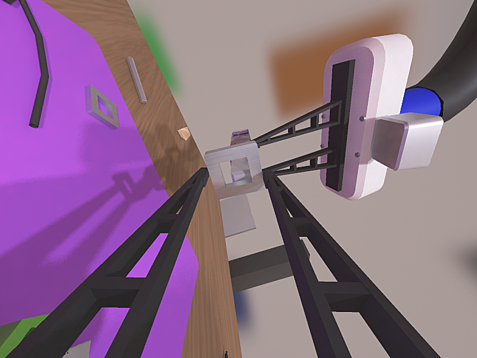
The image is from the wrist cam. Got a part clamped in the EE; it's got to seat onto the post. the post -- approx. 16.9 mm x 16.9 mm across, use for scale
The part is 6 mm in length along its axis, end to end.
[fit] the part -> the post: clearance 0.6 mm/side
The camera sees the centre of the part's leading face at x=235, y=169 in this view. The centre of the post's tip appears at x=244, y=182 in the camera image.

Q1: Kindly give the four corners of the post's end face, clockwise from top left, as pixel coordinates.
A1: x=233, y=175, x=252, y=172, x=254, y=188, x=237, y=191
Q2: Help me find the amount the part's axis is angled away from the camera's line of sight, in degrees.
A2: 22.6 deg
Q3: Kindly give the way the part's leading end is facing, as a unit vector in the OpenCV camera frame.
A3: [-0.05, -0.43, 0.90]
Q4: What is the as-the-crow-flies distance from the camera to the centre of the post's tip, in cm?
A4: 11.9 cm
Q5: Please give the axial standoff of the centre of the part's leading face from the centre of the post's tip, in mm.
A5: 1 mm
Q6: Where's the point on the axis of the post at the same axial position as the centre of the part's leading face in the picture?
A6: x=244, y=183
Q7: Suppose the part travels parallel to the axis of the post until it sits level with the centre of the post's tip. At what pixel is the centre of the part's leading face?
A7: x=235, y=168
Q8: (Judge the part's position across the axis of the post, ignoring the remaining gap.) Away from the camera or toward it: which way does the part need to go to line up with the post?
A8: away
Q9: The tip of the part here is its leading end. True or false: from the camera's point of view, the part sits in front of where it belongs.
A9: True
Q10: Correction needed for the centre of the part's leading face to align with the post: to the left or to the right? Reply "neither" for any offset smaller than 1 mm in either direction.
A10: Right
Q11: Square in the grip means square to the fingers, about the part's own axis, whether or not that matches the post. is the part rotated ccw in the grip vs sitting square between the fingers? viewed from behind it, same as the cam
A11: yes
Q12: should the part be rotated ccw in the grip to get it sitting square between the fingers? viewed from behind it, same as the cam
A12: no
